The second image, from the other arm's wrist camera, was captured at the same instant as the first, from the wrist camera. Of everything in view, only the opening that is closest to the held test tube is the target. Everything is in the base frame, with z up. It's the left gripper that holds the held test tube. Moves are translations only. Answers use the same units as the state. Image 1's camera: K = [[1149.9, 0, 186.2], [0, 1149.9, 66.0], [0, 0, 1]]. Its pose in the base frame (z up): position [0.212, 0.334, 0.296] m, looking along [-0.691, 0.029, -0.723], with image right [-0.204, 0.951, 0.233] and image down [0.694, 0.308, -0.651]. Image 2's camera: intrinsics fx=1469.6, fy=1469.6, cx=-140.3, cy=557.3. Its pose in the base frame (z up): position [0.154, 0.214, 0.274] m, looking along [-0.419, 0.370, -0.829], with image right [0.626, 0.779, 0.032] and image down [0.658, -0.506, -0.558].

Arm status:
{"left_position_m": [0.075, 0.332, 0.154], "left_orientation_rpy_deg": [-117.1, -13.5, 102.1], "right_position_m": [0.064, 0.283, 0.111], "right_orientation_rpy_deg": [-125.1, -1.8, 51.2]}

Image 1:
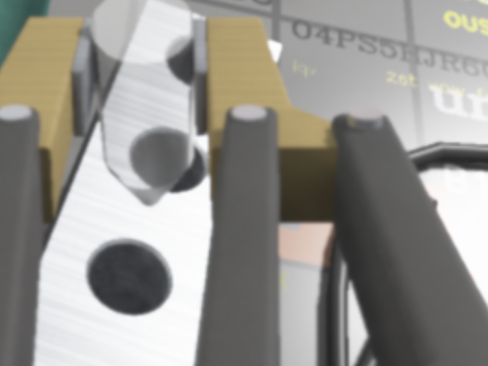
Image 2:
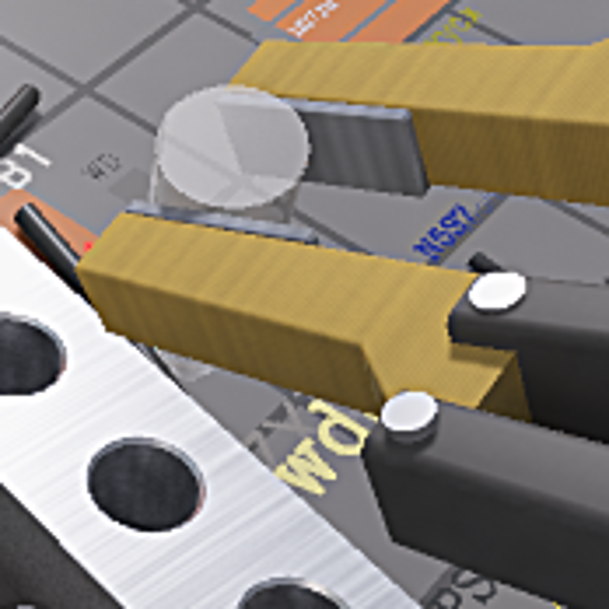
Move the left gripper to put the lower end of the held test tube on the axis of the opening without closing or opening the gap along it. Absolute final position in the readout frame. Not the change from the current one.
[0.073, 0.334, 0.154]
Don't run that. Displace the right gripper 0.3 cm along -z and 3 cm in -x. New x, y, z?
[0.034, 0.283, 0.108]
